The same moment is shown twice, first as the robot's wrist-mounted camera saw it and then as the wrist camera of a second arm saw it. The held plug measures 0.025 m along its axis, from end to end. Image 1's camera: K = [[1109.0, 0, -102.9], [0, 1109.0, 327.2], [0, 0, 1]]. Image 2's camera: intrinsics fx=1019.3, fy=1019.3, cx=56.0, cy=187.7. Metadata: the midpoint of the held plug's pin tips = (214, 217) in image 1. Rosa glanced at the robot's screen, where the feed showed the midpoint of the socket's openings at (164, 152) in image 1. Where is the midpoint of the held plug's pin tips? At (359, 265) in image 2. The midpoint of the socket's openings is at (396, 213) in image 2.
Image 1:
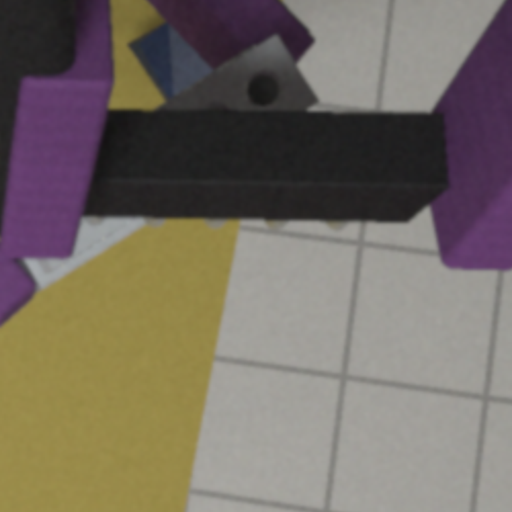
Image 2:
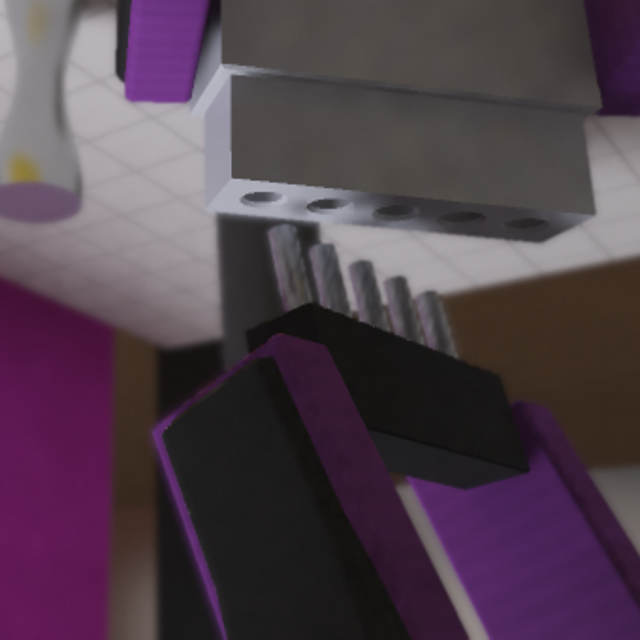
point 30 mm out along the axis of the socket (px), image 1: (214, 107)
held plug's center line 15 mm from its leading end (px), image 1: (240, 177)
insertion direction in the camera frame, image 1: [0.06, 0.01, 1.00]
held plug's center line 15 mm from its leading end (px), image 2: (388, 378)
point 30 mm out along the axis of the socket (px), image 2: (414, 479)
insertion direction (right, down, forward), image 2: [0.05, -0.93, 0.35]
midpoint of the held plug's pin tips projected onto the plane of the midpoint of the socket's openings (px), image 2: (358, 241)
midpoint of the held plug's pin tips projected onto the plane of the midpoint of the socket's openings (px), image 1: (209, 219)
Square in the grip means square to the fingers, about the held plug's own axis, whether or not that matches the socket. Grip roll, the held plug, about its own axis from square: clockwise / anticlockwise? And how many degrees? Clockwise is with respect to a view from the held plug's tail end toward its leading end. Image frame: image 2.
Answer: 0°
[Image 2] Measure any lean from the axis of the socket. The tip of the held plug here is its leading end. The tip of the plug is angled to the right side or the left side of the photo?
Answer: It is angled to the left side.
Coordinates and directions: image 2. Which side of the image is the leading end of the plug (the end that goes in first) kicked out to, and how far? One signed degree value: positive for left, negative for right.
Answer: 10°
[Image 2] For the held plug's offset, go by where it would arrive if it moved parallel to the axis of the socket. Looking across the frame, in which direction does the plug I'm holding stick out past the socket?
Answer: To the left.
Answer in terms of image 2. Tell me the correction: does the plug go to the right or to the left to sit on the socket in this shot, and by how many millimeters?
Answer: To the right, 4.5 millimeters
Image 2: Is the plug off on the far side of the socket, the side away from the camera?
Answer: Yes
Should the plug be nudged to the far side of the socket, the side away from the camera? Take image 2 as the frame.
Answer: No
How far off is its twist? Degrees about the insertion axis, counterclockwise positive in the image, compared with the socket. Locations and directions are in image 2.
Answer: -34
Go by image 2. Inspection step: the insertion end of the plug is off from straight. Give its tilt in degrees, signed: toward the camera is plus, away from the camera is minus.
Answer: -8°
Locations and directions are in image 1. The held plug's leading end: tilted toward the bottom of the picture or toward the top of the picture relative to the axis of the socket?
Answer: down
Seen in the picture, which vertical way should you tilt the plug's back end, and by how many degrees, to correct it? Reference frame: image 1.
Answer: Down, 13°
